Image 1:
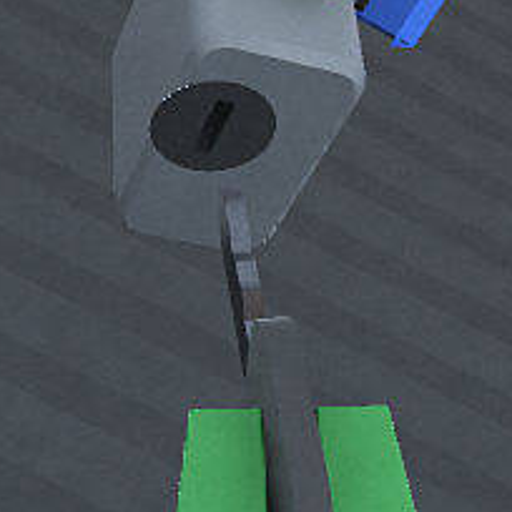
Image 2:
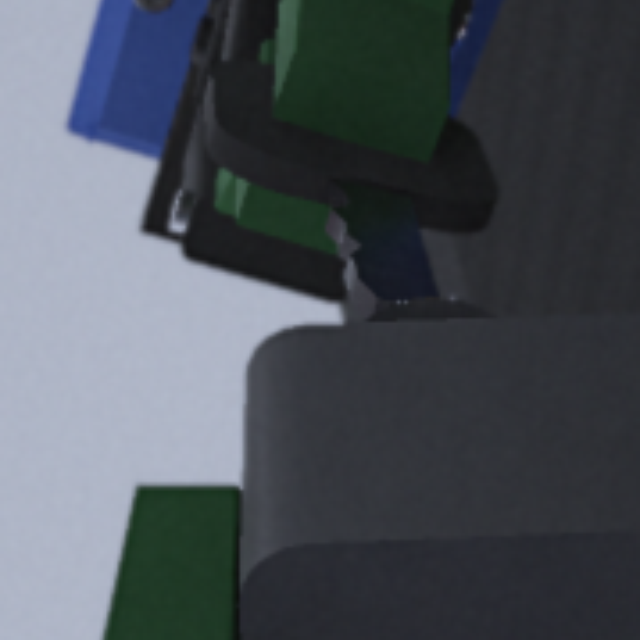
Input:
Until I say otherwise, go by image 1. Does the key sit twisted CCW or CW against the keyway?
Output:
It sits twisted 18° CCW.
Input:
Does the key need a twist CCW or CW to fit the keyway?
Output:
It needs an 18° twist CW.
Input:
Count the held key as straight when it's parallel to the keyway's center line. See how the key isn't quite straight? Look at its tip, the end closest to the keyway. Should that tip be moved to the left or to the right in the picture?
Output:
Right
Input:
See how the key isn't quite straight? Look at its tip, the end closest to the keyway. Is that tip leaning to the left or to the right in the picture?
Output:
Left
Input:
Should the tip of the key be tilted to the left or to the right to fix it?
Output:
The tip should be tilted to the right.
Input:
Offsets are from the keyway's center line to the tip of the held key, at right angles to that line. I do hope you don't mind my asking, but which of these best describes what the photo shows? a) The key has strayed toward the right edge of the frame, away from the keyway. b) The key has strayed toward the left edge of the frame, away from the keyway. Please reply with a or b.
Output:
a
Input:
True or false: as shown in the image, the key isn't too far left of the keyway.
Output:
True
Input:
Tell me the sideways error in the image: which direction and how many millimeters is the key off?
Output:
Right, 1 mm
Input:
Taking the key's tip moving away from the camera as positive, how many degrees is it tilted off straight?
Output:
2°
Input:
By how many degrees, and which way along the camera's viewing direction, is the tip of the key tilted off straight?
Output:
2° away from the camera
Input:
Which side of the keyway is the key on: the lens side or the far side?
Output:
the lens side
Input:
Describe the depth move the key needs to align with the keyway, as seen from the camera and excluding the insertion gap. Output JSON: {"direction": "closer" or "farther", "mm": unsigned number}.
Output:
{"direction": "farther", "mm": 2}
